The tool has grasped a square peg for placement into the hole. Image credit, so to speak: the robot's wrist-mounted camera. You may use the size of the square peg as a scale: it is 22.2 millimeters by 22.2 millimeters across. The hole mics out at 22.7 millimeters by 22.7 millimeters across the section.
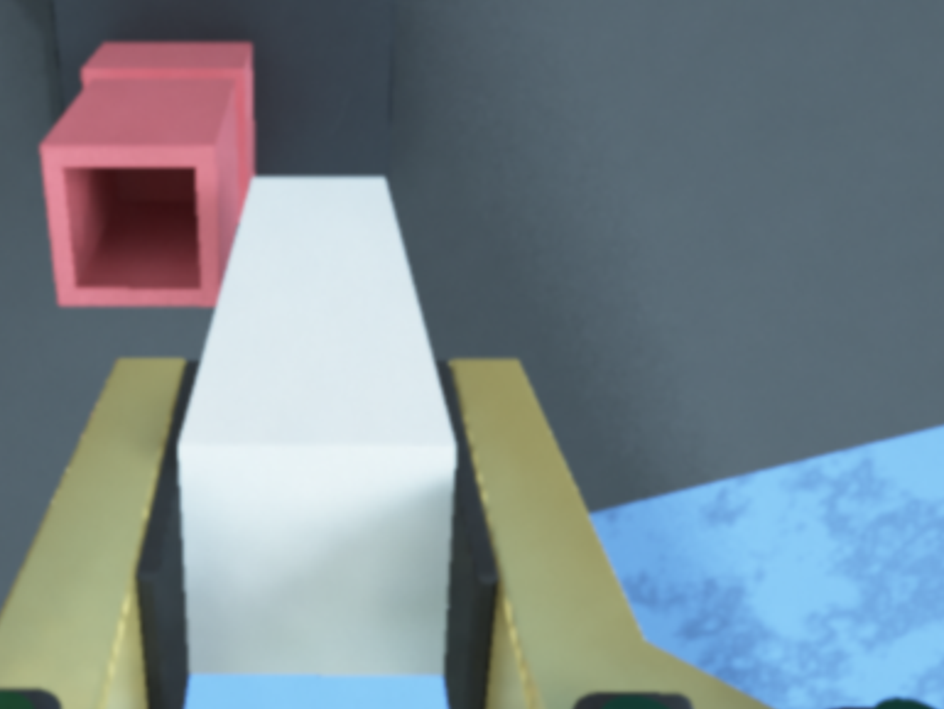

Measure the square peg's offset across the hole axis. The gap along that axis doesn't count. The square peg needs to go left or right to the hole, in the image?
Left

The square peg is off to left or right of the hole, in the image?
Right

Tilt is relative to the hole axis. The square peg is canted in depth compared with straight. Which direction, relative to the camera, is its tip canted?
Away from the camera

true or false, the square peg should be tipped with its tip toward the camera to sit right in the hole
true

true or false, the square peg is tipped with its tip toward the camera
false
